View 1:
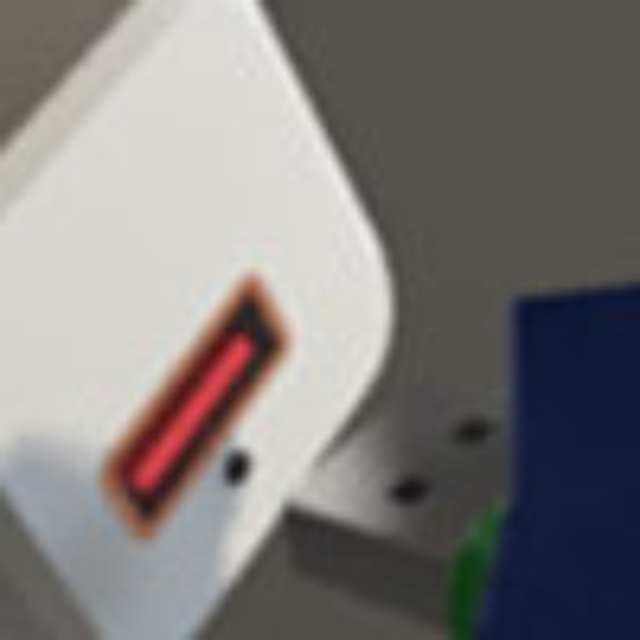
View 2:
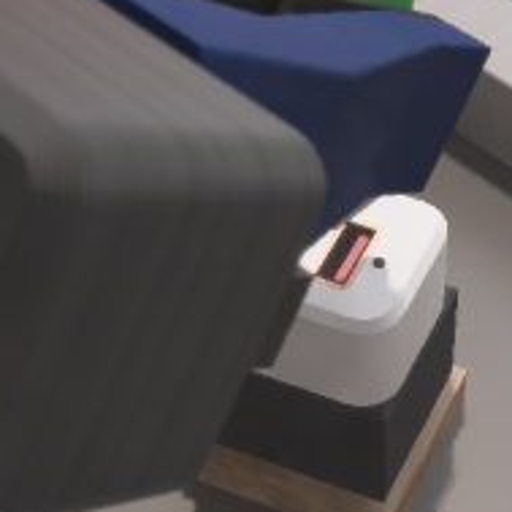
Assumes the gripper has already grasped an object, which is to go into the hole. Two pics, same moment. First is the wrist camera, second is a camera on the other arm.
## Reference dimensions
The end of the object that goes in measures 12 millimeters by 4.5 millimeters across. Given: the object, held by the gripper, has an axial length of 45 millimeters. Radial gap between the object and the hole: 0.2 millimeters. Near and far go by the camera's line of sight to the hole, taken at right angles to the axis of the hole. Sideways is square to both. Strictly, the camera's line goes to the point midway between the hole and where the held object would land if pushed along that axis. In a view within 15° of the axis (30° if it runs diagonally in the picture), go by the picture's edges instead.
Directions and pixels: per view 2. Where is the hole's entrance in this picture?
(346, 252)
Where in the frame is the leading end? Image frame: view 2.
(352, 203)
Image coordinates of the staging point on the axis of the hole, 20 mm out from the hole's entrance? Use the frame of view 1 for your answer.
(496, 508)
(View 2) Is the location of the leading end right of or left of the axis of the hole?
Right
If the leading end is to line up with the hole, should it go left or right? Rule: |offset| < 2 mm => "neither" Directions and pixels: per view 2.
neither
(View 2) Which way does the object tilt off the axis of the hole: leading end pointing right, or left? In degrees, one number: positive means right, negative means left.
0
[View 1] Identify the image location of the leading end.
(360, 469)
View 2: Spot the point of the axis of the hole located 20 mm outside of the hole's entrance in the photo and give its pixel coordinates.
(345, 155)
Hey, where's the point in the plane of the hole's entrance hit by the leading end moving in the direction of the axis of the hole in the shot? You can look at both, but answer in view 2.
(352, 254)
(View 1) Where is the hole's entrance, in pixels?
(199, 404)
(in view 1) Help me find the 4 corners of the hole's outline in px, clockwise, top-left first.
(250, 285), (282, 345), (146, 529), (109, 469)
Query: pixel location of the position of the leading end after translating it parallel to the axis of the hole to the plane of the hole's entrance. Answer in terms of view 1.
(207, 415)
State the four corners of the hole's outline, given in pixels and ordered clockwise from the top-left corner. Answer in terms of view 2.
(348, 220), (378, 230), (344, 286), (313, 276)
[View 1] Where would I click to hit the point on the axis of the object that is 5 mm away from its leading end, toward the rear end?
(436, 495)
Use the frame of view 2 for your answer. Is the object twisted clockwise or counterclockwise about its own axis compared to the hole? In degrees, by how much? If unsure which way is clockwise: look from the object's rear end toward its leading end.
Clockwise, 19°
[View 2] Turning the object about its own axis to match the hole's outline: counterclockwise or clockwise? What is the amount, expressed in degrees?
Counterclockwise, 19°
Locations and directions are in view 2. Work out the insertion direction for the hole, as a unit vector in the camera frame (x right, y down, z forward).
[-0.05, 0.66, 0.75]
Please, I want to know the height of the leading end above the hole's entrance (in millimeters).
10.8 mm
